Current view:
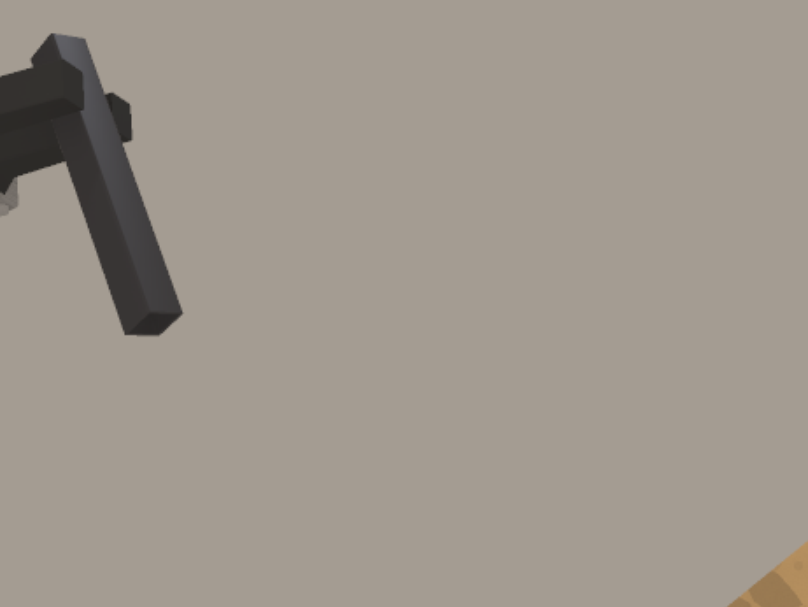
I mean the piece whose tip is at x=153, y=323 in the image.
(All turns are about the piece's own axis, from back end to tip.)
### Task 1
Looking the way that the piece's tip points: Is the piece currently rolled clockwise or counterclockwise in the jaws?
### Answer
clockwise

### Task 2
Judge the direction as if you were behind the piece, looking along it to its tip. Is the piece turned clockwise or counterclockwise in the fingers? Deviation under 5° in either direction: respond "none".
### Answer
clockwise

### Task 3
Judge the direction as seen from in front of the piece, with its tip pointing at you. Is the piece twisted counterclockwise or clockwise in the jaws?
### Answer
counterclockwise

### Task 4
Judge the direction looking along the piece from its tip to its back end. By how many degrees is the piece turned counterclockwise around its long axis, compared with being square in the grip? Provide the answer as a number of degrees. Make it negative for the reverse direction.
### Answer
24
